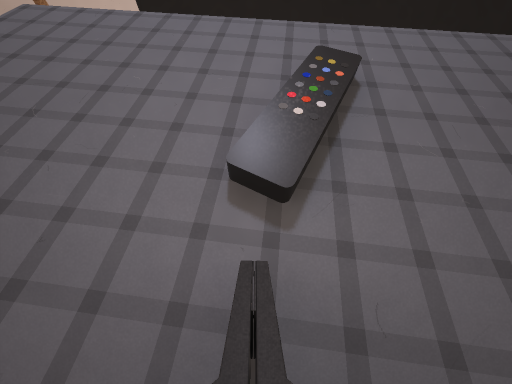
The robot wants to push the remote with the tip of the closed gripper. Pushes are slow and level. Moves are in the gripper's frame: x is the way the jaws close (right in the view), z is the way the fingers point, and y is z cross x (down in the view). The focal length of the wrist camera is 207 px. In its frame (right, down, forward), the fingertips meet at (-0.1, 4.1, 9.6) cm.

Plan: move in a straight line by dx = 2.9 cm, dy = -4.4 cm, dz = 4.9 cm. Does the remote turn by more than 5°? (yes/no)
no

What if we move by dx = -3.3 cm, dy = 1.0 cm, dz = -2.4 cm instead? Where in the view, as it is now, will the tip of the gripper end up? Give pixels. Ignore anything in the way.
(161, 348)

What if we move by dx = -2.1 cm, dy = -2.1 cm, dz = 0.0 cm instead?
(206, 240)

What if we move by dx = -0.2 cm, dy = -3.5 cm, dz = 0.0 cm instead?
(250, 209)
